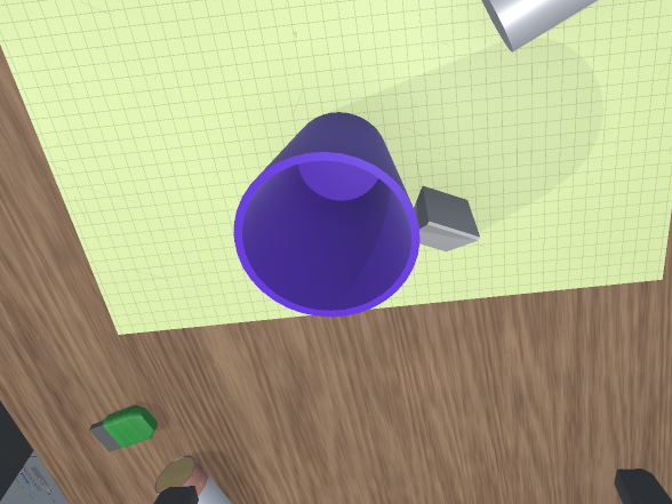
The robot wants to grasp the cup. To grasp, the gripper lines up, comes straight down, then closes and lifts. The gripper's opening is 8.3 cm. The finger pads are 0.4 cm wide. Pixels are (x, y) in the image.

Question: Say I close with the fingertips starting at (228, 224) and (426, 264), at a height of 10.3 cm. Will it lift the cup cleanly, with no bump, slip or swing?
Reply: No.
